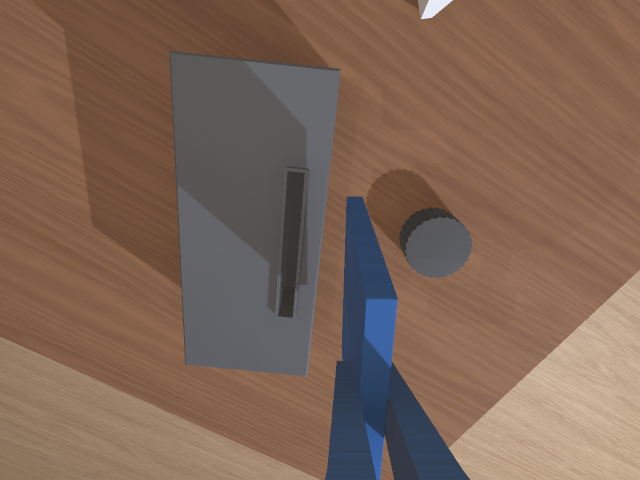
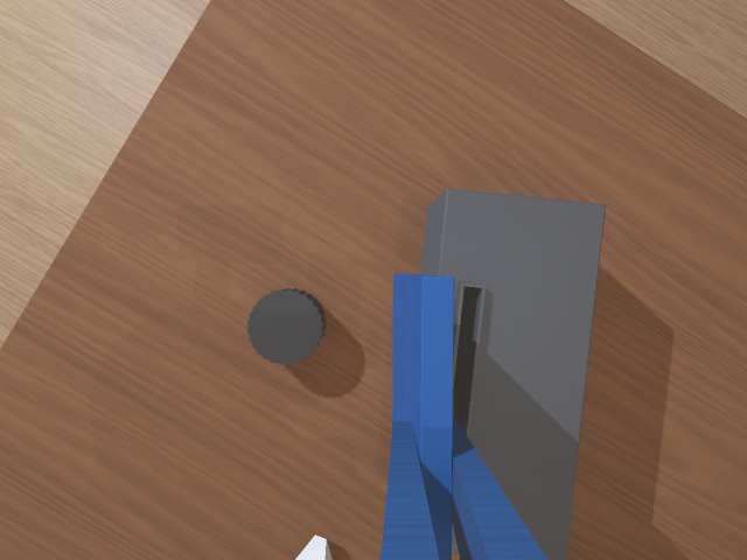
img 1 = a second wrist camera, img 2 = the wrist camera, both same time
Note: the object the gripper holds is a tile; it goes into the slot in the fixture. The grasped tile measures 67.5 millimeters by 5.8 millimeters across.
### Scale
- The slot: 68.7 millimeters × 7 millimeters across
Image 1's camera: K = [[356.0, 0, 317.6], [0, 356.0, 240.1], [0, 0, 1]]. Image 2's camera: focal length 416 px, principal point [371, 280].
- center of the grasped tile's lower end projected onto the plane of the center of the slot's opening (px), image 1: [349, 263]
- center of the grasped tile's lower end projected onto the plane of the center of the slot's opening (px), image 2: [397, 360]
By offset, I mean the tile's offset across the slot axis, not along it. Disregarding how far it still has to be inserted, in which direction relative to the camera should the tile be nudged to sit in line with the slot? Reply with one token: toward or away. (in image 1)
toward
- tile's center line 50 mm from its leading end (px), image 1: [361, 363]
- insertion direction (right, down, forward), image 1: [0.03, -0.37, 0.93]
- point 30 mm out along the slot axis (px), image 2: [486, 398]
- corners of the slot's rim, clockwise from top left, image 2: [464, 286], [482, 288], [463, 462], [445, 461]
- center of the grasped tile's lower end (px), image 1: [351, 278]
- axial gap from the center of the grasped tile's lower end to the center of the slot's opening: 14.0 mm
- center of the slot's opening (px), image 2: [463, 375]
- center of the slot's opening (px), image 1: [290, 250]
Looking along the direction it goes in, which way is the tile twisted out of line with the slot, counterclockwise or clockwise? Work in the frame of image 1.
It's twisted 5° counterclockwise out of line.
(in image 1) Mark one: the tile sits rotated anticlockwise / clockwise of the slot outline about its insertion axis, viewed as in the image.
anticlockwise
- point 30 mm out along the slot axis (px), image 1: [281, 283]
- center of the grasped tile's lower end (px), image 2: [400, 368]
